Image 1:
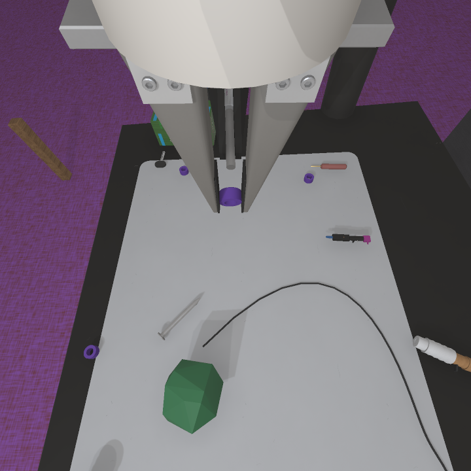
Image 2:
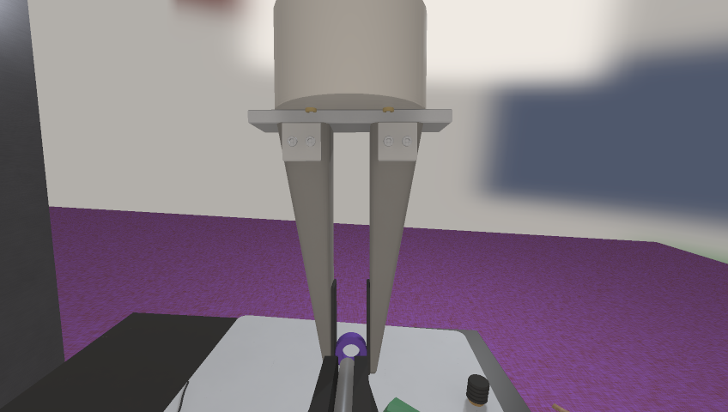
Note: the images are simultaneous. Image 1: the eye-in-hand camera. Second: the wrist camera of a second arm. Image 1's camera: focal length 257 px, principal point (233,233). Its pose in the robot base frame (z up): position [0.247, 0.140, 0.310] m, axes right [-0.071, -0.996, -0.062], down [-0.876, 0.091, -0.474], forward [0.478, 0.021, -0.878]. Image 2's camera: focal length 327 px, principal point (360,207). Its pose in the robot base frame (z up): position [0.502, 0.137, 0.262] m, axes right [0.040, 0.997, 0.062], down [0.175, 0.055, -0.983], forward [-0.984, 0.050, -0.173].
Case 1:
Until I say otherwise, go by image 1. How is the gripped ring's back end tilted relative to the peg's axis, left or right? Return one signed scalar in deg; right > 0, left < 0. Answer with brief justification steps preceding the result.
Leading end at (230,191)
10 mm back along its center line: (230,204)
If it were straight, that would be at (230,204)
The difference has a component of 0.3 px right
At about 1.44 px/mm, that's 0.3 / 1.44 = 0.2 mm
Its back end leans asin(0.2 / 10) = 1° that way, so its leading end points left
=> 1

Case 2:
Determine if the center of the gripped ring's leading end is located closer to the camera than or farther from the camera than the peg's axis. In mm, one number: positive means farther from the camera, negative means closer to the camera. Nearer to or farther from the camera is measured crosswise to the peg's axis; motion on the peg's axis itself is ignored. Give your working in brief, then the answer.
Image 1: leading end at (230,191), peg at (230,167)
Image 2: leading end at (351,353), peg at (347,365)
Let g be the gap along the axis, d the offset away from image 1's camera, and s the offset to the right in image 1
s ≈ -1.1 mm
In image 1 it looks 16.4 mm out along the axis: 0.84 g + 0.54 d = 16.4
In image 2 it looks 5.0 mm out along the axis: 0.44 g - 0.9 d - 0.06 s = 5.0
Solving: g = 17.5 mm, d = 3.1 mm
=> 3.1

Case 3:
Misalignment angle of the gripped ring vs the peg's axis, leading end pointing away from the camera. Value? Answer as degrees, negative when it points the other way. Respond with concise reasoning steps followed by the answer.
If it were straight, the gripped ring would be seen about 62° from end-on
It's seen about 67° from end-on
Its back end leans 67 - 62 = 5° farther from the camera, so its leading end points closer to the camera
=> -5
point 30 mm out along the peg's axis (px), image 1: (232,205)
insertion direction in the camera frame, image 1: [-0.03, -0.95, 0.32]
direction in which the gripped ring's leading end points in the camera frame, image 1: [-0.05, -0.97, 0.23]
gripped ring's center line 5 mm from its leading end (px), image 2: (351,350)
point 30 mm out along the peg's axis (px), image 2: (349,337)
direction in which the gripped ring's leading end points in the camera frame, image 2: [0.02, -0.09, -1.00]
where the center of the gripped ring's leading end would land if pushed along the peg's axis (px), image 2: (349,372)
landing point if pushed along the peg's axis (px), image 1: (229,169)

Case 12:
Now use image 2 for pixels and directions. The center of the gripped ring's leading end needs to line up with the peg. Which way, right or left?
left

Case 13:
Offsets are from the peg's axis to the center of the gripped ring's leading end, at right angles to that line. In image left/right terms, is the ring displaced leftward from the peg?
No
